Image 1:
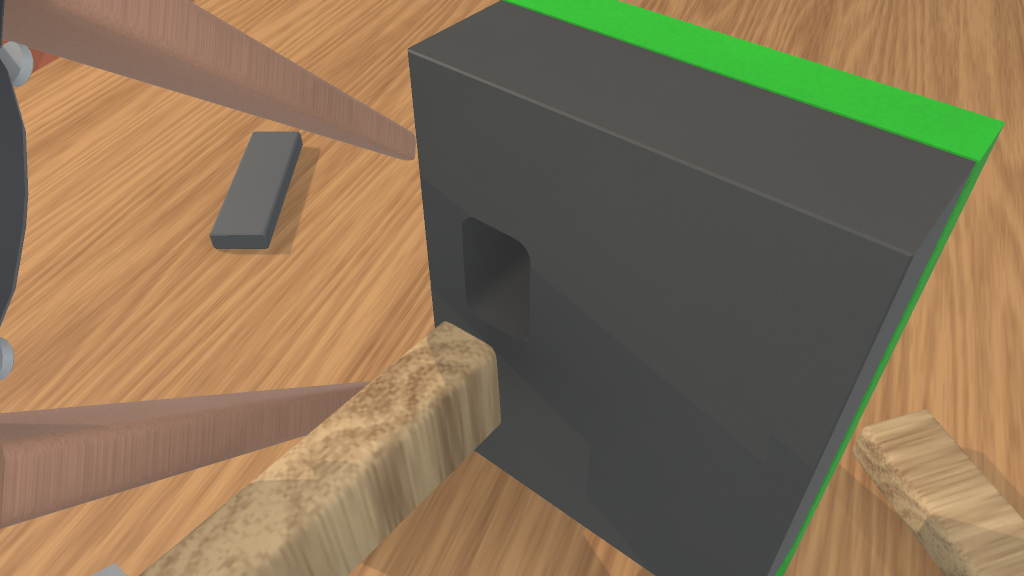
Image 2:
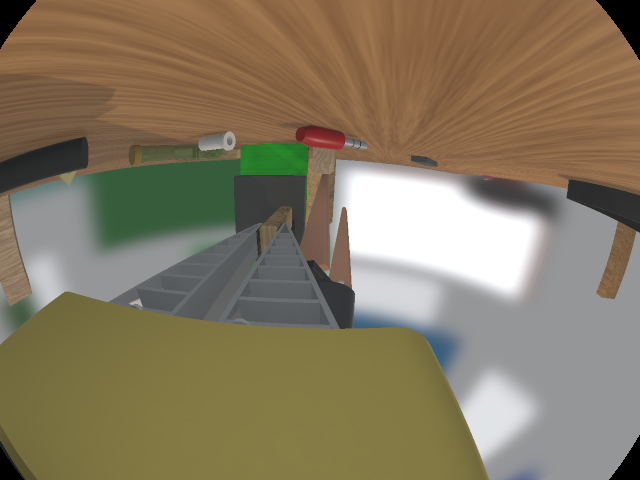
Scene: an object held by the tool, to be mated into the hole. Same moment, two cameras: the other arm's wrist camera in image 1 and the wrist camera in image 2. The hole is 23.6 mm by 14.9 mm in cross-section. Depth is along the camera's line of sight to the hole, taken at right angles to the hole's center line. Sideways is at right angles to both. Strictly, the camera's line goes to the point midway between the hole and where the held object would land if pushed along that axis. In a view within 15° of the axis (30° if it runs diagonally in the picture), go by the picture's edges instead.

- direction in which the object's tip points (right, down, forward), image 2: [0.02, -0.34, 0.94]
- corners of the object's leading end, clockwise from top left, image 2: [279, 207], [291, 207], [291, 226], [280, 226]
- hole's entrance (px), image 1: [496, 281]
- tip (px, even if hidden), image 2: [285, 217]
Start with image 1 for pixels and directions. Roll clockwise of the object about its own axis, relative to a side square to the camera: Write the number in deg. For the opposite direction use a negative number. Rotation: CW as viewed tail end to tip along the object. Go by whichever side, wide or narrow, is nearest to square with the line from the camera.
-33
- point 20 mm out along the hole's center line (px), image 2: [284, 235]
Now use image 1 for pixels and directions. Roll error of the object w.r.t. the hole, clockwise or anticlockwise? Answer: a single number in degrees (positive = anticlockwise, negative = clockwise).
2
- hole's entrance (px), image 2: [287, 230]
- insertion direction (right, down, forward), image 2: [0.02, -0.35, 0.94]
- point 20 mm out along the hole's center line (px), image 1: [416, 347]
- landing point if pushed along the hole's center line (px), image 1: [501, 347]
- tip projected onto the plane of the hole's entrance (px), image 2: [286, 215]
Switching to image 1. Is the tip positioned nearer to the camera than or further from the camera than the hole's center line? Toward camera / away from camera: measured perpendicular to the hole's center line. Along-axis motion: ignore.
further
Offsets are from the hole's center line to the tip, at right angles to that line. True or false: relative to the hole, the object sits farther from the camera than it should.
True
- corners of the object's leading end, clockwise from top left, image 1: [444, 319], [495, 348], [501, 423], [454, 394]
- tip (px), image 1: [473, 372]
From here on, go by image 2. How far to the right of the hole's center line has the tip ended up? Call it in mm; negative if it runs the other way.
-9
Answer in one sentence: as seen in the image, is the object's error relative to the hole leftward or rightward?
Its error is leftward.
